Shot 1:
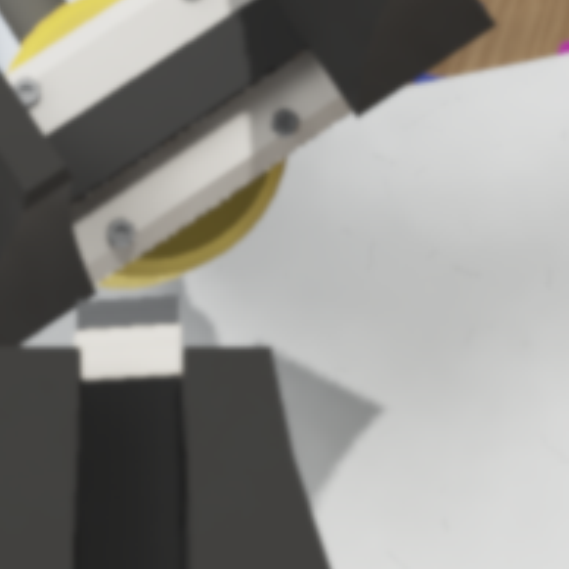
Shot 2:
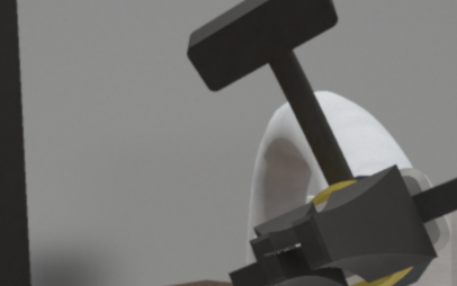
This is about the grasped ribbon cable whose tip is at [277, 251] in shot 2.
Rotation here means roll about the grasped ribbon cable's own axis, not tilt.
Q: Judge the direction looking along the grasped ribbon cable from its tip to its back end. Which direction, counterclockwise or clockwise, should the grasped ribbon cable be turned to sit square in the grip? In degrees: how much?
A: 5° counterclockwise
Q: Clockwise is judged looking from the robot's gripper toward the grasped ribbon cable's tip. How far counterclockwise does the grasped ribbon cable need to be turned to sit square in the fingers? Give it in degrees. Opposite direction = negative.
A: -5
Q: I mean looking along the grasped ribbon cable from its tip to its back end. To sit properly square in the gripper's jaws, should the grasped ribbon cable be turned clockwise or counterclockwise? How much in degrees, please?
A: 5° counterclockwise
